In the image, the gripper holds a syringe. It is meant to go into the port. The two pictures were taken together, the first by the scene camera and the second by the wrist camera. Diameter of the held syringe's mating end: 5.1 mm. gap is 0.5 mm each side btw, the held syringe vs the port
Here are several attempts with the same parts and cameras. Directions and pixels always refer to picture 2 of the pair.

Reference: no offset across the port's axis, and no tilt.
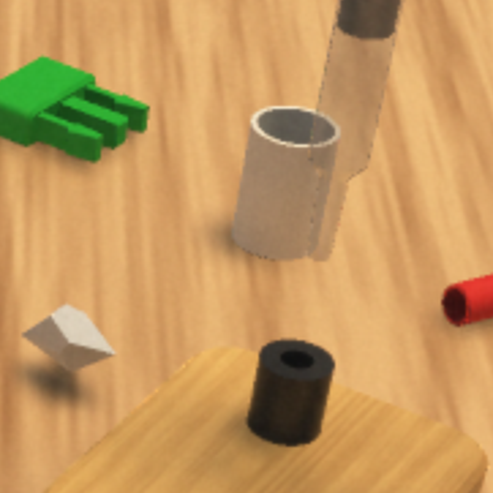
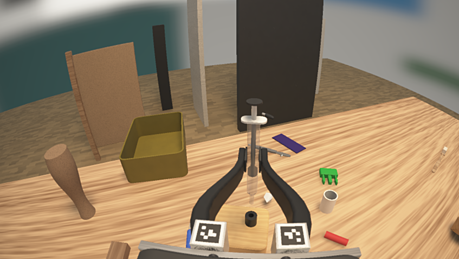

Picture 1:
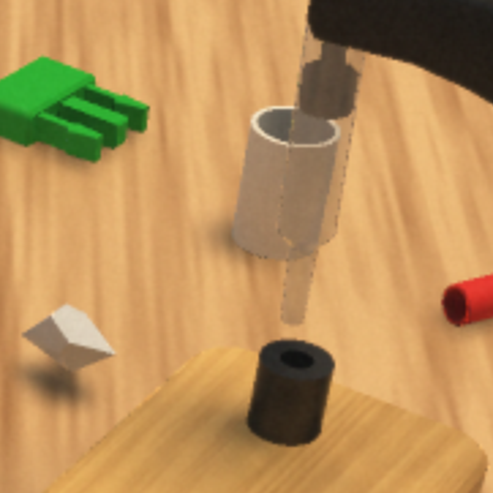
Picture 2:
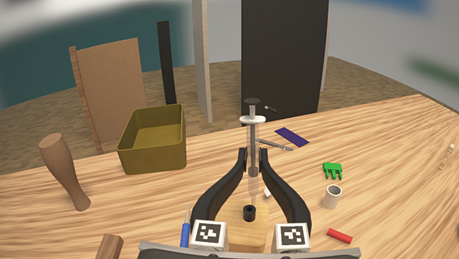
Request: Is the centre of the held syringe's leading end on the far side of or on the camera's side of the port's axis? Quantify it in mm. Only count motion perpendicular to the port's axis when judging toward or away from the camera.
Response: far side, 3.3 mm
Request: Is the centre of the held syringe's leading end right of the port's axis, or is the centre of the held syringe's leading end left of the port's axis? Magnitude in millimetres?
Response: right, 4.0 mm
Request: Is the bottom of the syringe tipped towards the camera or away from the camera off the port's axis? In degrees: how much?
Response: towards, 2°
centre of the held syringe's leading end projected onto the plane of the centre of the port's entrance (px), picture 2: [253, 207]

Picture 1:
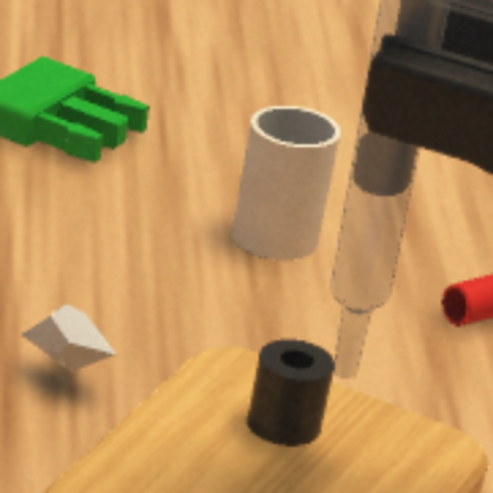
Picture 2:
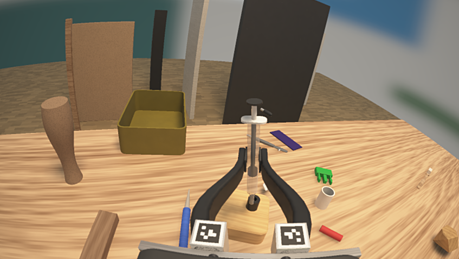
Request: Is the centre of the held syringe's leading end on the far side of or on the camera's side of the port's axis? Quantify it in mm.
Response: camera's side, 10.2 mm
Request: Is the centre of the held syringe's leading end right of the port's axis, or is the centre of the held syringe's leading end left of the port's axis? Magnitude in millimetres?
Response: left, 1.3 mm
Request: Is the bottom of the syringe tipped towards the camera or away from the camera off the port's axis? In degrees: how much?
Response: away, 3°
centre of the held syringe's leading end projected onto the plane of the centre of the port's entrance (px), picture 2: [251, 204]

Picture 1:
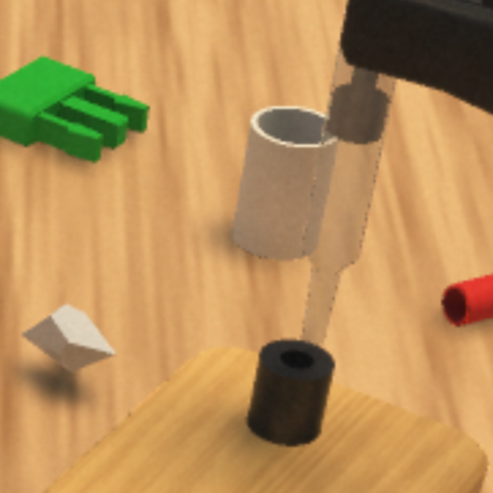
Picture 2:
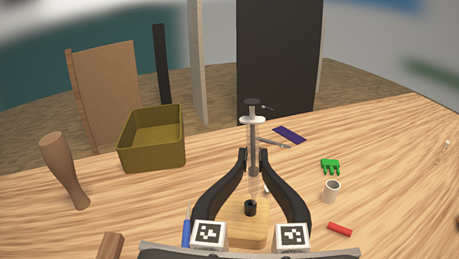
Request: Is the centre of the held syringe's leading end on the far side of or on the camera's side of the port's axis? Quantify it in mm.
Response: camera's side, 1.1 mm
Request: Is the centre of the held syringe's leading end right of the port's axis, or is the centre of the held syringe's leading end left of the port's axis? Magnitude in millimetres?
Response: right, 3.5 mm
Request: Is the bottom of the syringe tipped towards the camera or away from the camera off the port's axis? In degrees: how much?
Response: 0°
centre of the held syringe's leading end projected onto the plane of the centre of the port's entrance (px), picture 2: [253, 204]

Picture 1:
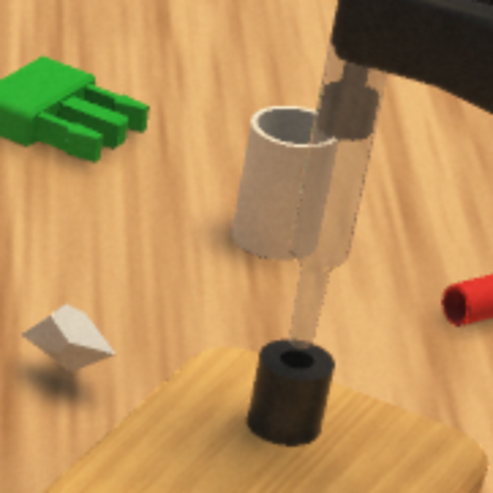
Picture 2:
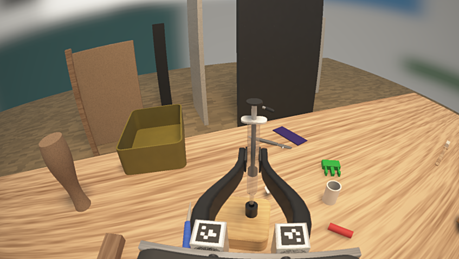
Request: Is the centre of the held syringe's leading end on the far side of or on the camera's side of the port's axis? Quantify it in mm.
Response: 0.0 mm
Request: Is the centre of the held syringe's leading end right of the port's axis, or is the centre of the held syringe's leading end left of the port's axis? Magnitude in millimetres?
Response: left, 0.1 mm
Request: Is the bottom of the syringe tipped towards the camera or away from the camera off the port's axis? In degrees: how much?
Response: 0°
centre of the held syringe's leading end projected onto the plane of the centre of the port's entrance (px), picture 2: [251, 205]

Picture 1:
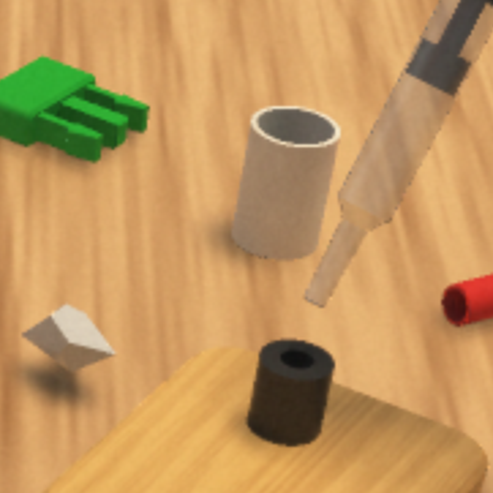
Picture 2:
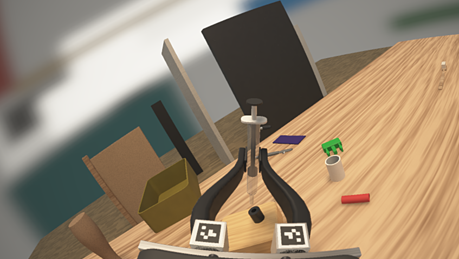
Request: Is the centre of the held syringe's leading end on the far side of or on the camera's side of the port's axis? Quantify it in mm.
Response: camera's side, 0.9 mm
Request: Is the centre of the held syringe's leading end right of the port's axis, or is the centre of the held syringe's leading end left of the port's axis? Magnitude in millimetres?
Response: right, 2.2 mm
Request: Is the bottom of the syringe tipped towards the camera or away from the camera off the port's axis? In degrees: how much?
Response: away, 19°
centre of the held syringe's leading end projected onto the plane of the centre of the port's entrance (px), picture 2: [255, 209]
